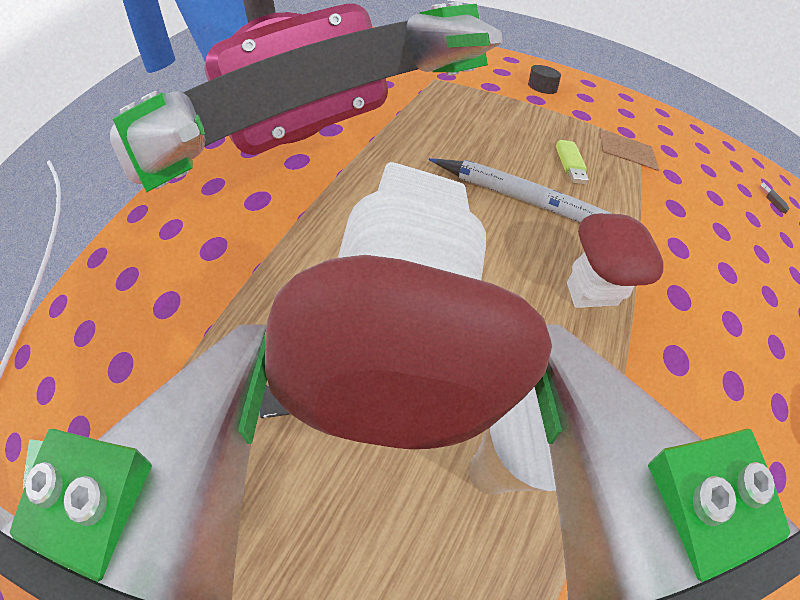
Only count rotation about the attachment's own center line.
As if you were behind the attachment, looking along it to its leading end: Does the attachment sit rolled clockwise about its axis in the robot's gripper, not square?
yes
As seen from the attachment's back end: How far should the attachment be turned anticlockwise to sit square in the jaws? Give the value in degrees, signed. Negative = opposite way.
17.1
